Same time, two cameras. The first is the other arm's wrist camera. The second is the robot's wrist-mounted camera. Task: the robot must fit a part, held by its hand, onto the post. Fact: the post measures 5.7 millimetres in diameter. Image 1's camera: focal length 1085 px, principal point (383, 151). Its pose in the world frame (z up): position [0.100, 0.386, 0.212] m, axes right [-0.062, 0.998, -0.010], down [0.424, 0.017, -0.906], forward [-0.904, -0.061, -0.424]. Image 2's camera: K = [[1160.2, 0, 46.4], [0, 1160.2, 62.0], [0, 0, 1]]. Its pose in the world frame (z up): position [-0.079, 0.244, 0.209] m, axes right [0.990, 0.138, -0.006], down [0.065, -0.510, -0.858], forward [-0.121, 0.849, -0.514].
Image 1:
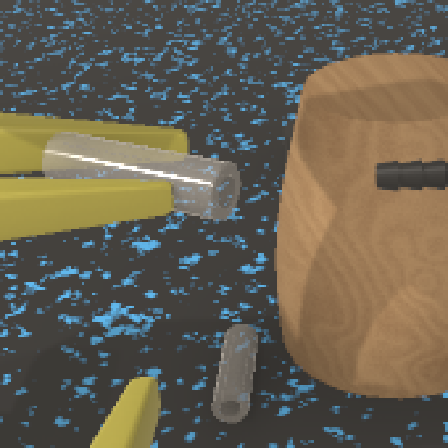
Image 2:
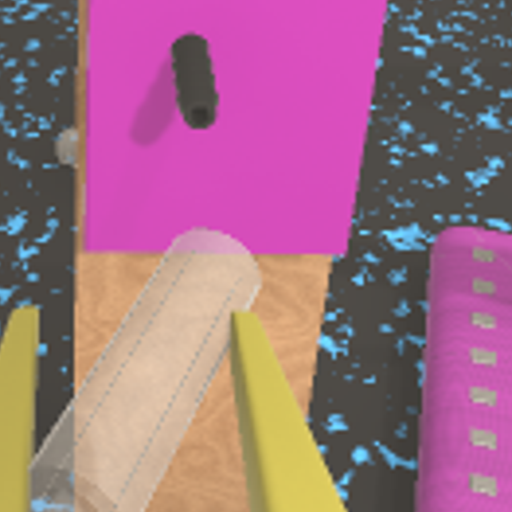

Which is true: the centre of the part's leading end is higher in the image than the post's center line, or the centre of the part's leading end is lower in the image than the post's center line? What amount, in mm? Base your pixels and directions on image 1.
lower, 2.0 mm
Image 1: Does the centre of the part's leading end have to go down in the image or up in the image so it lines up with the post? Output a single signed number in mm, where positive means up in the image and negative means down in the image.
2.0
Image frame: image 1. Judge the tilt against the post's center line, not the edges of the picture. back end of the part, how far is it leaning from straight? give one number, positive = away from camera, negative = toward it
+23°
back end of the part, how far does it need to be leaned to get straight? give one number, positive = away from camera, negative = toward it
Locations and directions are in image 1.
-23°
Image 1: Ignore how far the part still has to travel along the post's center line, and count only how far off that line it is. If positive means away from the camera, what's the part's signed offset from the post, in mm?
+1.4 mm
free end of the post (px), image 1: (376, 176)
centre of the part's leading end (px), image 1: (226, 192)
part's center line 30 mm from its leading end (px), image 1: (90, 164)
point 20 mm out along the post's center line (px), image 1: (266, 179)
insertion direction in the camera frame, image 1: [1.00, -0.03, 0.04]
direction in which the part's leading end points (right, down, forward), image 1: [0.92, 0.16, -0.35]
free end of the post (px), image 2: (199, 115)
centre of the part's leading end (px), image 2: (215, 267)
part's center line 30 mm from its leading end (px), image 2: (104, 457)
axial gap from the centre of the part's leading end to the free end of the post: 27.3 mm
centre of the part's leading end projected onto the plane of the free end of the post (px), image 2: (196, 130)
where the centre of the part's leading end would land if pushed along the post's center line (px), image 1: (376, 187)
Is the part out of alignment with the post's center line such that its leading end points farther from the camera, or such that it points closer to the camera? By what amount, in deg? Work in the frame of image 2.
farther, 5°
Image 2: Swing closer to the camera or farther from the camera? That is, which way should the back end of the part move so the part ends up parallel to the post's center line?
farther
